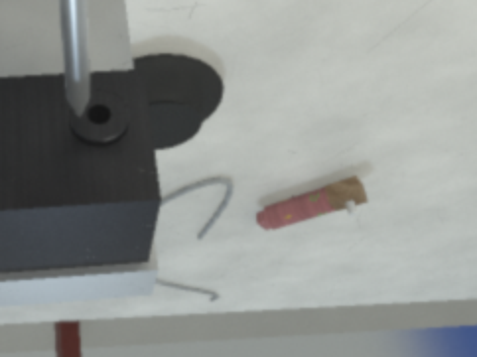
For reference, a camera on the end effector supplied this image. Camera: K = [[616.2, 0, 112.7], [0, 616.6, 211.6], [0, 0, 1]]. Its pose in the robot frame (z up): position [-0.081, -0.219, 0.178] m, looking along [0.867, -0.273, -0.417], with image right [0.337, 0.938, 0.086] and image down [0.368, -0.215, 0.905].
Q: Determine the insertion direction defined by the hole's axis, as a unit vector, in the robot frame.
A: [0.93, -0.36, 0.00]
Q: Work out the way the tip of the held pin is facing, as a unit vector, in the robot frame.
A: [0.93, -0.36, 0.00]
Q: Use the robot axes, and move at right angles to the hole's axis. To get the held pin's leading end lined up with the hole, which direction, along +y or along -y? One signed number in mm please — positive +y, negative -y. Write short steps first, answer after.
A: Move right ≈ 4.9 mm, along [0.36, 0.93, 0.05]
Move to the far side ≈ 0.8 mm, along [0.02, 0.04, -1.00]
y: 4.9 × 0.93 + 0.8 × 0.04 = 4.6 mm
So: 4.6
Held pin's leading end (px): (79, 115)
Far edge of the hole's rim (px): (98, 104)
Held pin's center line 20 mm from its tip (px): (76, 63)
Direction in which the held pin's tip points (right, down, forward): [-0.02, 0.42, 0.91]
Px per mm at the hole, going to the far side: 3.4
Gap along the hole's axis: 0.8 mm
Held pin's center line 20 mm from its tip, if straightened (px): (76, 63)
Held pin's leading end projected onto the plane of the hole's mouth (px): (79, 117)
